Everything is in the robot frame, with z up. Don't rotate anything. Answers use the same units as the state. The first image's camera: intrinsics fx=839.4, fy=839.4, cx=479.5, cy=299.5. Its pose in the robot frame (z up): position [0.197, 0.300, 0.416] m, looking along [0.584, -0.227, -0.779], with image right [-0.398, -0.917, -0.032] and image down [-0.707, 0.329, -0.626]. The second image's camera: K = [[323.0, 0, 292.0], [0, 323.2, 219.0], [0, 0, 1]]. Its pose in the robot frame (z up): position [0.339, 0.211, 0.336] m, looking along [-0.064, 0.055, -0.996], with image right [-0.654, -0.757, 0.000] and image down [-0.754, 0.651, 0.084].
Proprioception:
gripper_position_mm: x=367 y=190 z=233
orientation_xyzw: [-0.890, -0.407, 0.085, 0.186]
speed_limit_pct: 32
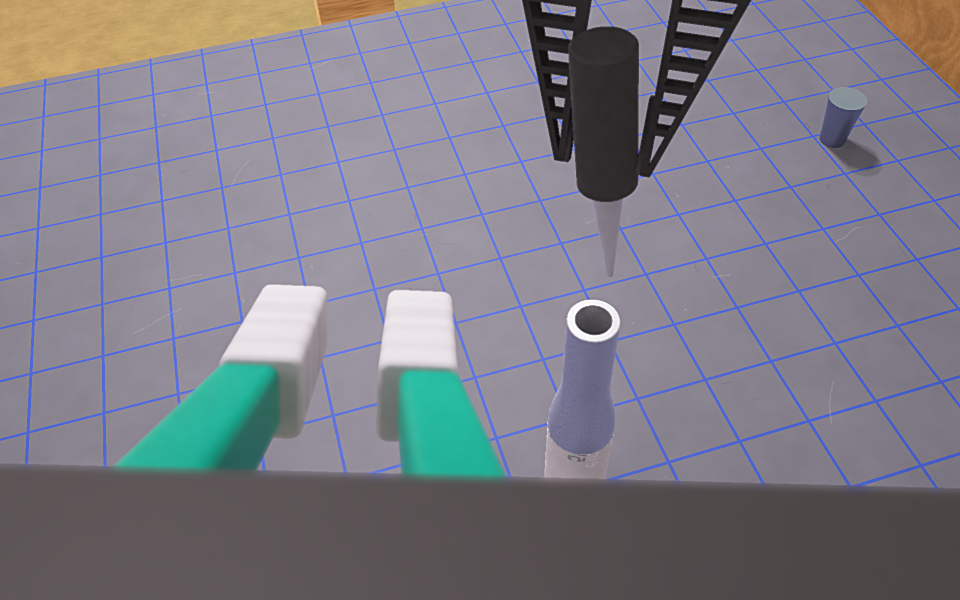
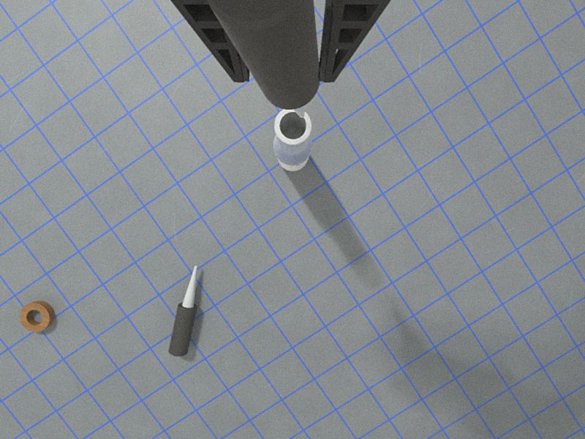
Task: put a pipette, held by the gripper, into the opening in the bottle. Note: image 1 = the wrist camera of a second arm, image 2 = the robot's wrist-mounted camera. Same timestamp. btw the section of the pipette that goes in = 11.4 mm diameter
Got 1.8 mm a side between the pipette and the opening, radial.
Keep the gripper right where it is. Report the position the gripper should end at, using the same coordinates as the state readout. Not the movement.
x=367 y=190 z=233
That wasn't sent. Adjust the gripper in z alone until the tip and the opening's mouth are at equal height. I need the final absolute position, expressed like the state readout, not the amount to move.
x=367 y=190 z=203
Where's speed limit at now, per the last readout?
32%
